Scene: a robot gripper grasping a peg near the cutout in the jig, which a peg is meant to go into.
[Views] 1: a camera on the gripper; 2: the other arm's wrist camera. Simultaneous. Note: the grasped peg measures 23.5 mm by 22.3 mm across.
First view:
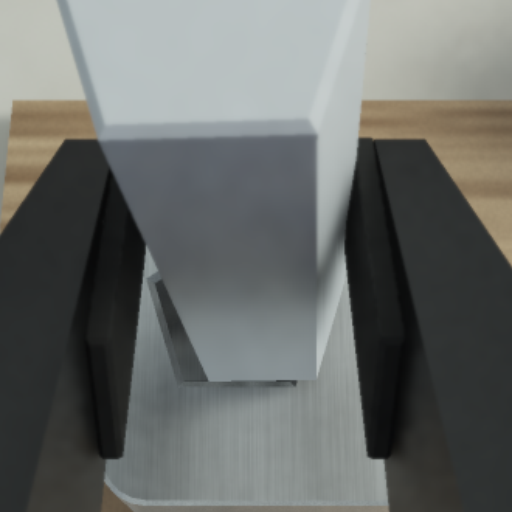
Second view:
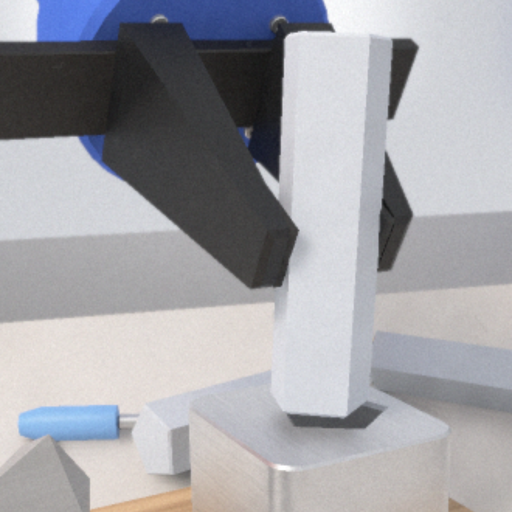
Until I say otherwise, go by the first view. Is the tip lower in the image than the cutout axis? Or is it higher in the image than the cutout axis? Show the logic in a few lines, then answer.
Tip at (261, 309), cutout at (237, 307)
Gap along the axis ≈ 2.3 mm
Pushed straight in, it lands at (261, 313)
Its miss has a component of 6.0 px toward the bottom of the picture
Scale that way ≈ 6.92 px/mm
Offset = 6.0 / 6.92 = 0.9 mm
=> lower
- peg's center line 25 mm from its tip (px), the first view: (252, 255)
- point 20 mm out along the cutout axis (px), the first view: (235, 266)
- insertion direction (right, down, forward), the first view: [0.00, 0.41, 0.91]
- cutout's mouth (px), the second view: (332, 411)
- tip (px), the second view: (318, 403)
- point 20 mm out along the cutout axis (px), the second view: (333, 330)
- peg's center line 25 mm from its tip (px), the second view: (323, 299)
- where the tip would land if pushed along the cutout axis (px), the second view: (318, 412)
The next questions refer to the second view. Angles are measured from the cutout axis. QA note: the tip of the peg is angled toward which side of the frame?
Left
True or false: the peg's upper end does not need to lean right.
true
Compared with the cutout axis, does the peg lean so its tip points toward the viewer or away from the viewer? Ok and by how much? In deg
2° toward
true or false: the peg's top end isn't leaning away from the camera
false
